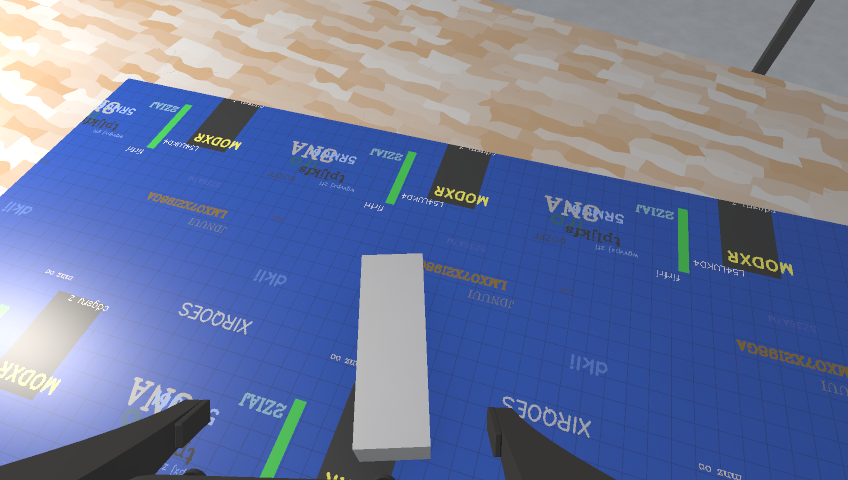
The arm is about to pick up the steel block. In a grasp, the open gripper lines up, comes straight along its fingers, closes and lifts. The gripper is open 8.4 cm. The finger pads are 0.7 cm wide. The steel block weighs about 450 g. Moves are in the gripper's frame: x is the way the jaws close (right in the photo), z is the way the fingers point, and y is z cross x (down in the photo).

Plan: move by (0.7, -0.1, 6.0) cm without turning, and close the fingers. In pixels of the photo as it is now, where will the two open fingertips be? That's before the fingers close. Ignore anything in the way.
(293, 347) and (488, 352)

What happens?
It's held firmly, and lifts cleanly.

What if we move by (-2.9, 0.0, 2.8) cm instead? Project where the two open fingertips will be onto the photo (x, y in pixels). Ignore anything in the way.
(167, 374) and (397, 380)

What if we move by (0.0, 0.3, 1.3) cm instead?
(229, 403) and (483, 410)

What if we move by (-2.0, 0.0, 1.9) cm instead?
(179, 384) and (421, 390)

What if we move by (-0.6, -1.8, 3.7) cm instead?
(241, 320) and (462, 325)

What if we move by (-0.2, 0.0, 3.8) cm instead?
(252, 367) and (471, 372)

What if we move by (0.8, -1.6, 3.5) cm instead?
(274, 329) and (498, 334)

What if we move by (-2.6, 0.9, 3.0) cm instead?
(180, 396) and (407, 402)
